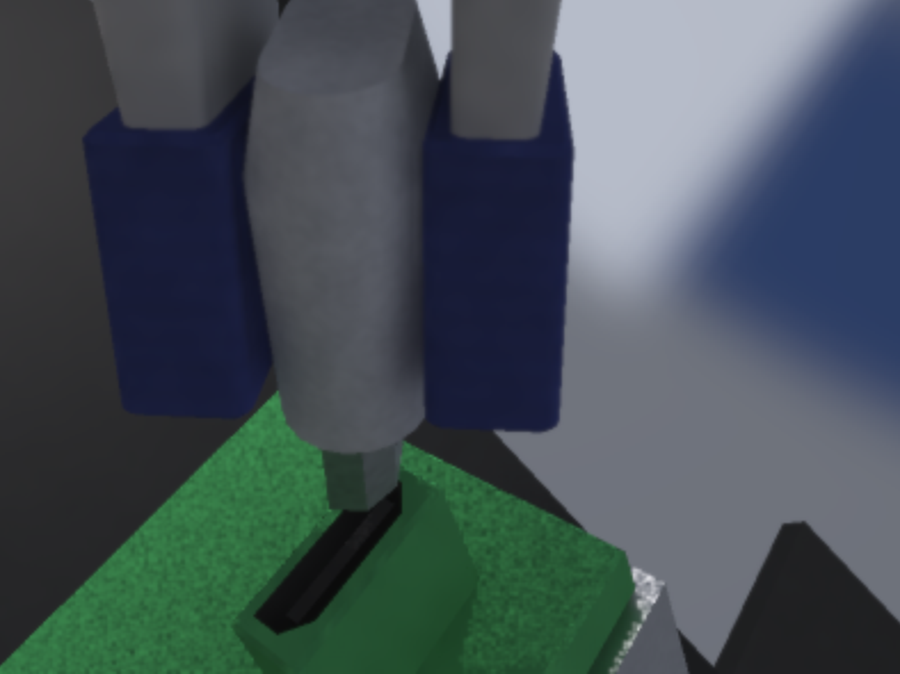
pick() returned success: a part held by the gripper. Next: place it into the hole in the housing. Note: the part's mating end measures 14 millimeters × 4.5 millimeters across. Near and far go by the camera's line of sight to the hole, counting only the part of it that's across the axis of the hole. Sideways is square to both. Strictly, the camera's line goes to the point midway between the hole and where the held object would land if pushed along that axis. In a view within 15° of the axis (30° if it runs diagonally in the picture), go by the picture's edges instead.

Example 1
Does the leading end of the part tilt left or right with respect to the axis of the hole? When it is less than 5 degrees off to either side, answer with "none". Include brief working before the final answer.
Leading end at (375, 430)
30 mm back along its center line: (347, 91)
If it were straight, that would be at (222, 98)
The difference has a component of 108.4 px right
At about 17.0 px/mm, that's 108.4 / 17.0 = 6.4 mm
Its tail end leans asin(6.4 / 30) = 12° that way, so its leading end points left
Final answer: left
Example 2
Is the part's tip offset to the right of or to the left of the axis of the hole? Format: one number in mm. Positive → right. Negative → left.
6.4
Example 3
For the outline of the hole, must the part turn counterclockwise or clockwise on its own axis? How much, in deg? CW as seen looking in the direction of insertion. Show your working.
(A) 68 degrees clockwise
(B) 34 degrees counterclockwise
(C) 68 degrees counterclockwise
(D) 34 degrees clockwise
Across its leading end, its midline runs from (346, 429) to (405, 432)
Matched to the hole, that would run from (354, 416) to (397, 445)
So it's rolled about 34° counterclockwise
Final answer: D
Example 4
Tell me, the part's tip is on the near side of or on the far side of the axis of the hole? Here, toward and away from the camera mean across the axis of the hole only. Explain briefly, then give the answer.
Leading end at (375, 430), hole at (339, 551)
Gap along the axis ≈ 7.9 mm
Pushed straight in, it lands at (406, 496)
Its miss has a component of 11.4 px to the far side
Scale that way ≈ 10.07 px/mm
Offset = 11.4 / 10.07 = 1.1 mm
Final answer: far side
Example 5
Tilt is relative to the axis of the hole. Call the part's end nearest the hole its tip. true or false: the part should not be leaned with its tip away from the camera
true
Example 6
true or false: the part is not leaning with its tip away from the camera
false
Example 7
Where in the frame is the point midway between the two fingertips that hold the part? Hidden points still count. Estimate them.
(363, 332)
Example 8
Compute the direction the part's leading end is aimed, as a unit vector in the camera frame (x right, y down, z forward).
[0.00, 0.84, 0.54]
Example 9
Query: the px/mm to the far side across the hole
10.4
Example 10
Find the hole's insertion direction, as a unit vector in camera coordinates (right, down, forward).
[0.26, 0.83, 0.49]
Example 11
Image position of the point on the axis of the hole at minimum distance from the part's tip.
(303, 486)
